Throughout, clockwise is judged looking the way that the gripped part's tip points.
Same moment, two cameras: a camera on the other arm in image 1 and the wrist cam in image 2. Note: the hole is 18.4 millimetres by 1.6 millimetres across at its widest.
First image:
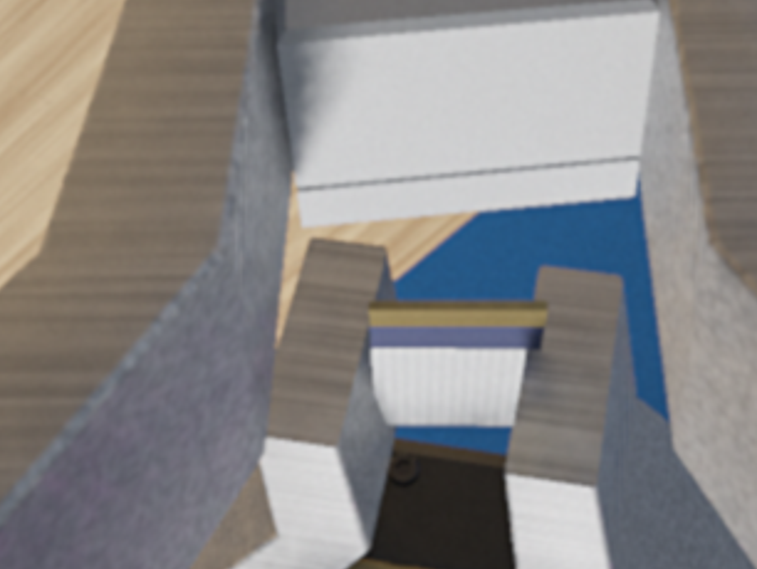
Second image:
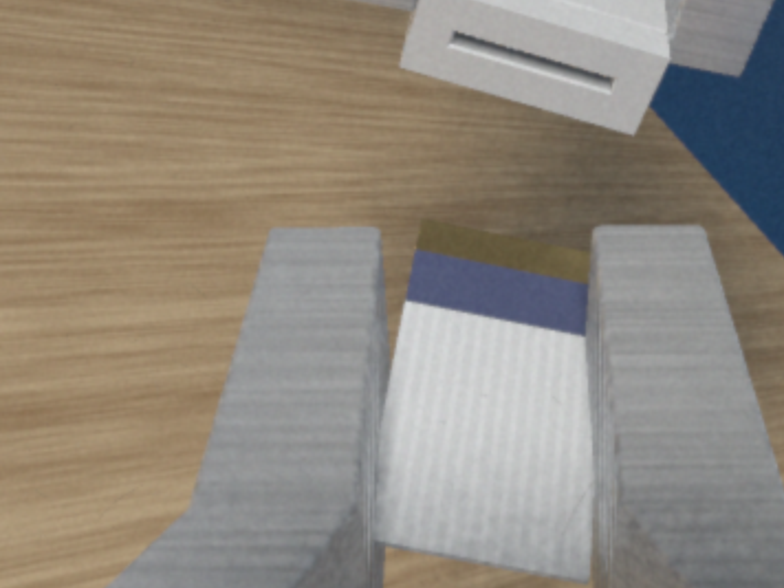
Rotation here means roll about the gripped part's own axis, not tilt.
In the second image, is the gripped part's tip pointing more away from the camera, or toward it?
Away
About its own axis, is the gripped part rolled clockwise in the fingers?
Yes
